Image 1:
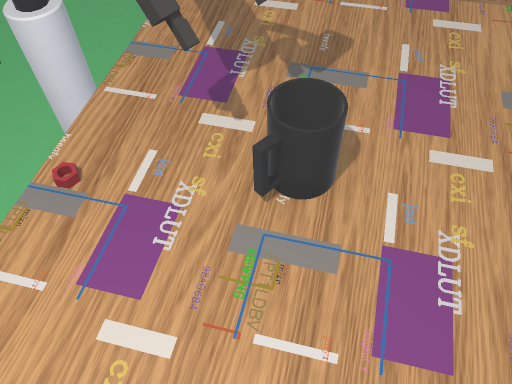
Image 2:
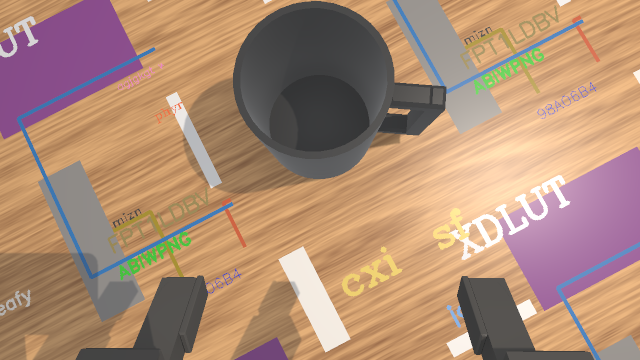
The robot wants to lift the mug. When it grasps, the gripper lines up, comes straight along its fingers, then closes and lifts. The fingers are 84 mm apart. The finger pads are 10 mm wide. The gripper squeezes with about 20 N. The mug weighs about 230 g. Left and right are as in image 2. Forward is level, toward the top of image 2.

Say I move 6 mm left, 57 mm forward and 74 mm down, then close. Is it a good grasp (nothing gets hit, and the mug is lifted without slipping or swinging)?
No.
